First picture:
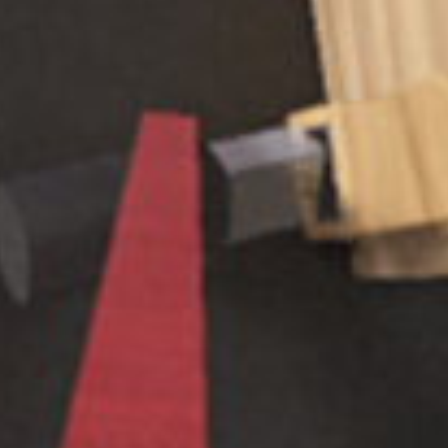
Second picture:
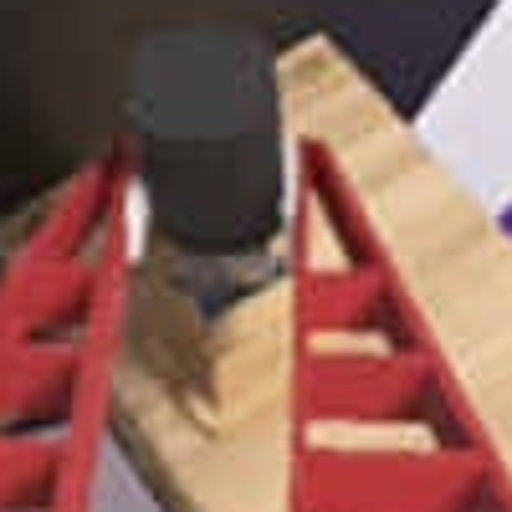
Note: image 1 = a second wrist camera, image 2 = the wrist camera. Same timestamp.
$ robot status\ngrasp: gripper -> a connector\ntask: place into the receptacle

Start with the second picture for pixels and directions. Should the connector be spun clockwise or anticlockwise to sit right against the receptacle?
anticlockwise

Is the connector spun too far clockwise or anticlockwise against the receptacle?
clockwise

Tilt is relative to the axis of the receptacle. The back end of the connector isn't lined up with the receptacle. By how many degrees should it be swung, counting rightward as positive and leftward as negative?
+2°

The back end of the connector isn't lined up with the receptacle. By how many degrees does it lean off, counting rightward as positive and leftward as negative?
-2°

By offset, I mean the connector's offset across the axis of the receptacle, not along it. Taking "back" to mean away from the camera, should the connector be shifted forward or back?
forward

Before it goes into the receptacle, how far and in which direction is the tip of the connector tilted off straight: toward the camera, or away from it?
5° away from the camera

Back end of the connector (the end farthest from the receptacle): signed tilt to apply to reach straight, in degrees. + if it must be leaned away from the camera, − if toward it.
5°

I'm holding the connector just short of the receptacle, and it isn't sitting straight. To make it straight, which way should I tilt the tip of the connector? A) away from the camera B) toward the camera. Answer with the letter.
B
